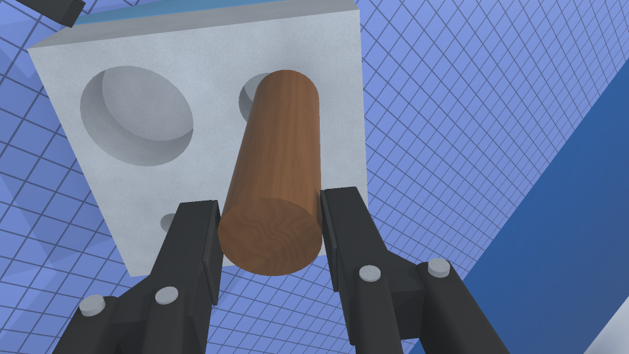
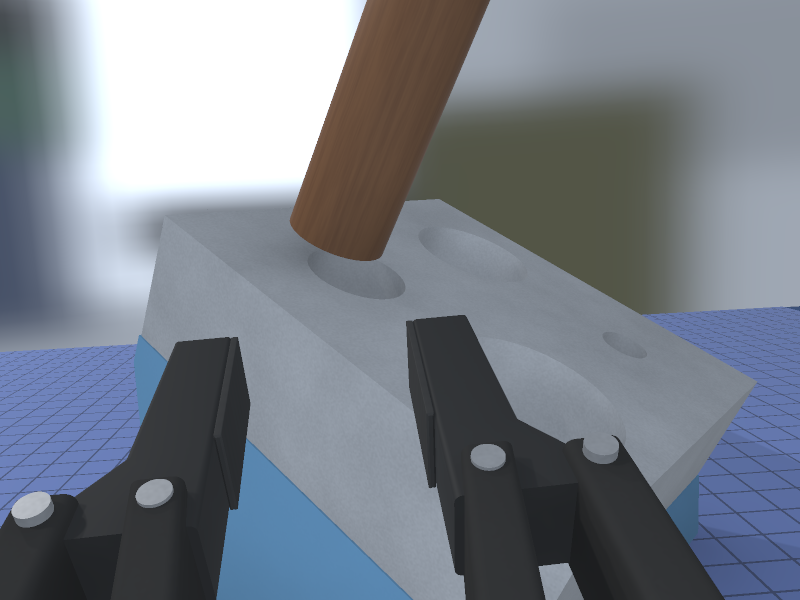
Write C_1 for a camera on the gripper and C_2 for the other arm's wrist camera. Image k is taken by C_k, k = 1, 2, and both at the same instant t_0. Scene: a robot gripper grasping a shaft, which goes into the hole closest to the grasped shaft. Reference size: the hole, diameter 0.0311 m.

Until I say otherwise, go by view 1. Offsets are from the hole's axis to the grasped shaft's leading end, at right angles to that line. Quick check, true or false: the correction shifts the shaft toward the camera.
False
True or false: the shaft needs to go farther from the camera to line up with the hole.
True
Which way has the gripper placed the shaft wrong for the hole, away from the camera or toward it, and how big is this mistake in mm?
Toward the camera, 6 mm.
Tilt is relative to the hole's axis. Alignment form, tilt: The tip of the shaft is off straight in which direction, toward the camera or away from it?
The tip is off straight by 3° toward the camera.
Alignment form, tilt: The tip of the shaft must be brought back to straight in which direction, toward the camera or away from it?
The tip must be brought back 3° away from the camera.
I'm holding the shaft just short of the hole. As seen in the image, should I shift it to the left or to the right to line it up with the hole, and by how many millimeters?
To the left, 7 mm
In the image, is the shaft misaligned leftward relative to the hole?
No
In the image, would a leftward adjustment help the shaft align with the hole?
Yes
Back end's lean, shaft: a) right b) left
b
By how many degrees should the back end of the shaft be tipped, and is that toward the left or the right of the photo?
3°, toward the right.
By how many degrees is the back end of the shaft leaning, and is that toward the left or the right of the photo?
3°, toward the left.
